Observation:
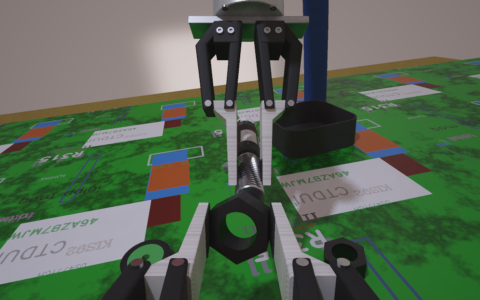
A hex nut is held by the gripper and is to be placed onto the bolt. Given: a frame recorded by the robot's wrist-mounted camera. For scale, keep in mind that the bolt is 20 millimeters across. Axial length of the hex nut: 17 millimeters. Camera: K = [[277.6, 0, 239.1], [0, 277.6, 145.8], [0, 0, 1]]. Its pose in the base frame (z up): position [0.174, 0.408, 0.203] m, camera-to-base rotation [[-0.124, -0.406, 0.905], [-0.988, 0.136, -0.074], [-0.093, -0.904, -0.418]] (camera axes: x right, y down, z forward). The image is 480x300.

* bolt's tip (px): x=250, y=199
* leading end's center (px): x=242, y=220
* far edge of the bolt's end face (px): x=250, y=211
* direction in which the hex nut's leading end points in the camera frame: [0.19, -0.06, 0.98]
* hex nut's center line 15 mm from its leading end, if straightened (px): x=243, y=237
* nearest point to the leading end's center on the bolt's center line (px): x=251, y=213
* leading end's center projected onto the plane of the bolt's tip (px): x=242, y=206
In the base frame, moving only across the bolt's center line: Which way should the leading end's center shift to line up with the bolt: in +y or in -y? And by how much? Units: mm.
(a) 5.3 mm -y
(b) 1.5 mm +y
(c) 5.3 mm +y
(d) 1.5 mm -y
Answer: a
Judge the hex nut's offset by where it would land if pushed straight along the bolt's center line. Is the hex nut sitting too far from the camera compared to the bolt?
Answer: Yes
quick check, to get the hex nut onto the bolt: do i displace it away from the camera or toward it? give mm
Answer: toward the camera, 5.0 mm
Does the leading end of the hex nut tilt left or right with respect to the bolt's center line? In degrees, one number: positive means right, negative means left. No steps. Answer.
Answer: +10
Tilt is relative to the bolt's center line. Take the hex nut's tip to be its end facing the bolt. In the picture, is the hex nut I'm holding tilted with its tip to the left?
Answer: No
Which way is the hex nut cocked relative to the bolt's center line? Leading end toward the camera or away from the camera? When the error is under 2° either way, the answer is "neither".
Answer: away
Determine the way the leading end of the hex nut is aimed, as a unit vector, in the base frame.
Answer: [0.89, -0.26, -0.37]
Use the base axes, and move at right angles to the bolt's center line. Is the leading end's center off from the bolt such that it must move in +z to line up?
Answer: yes
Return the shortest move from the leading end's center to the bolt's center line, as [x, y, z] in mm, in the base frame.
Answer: [-0.2, -5.3, 4.7]
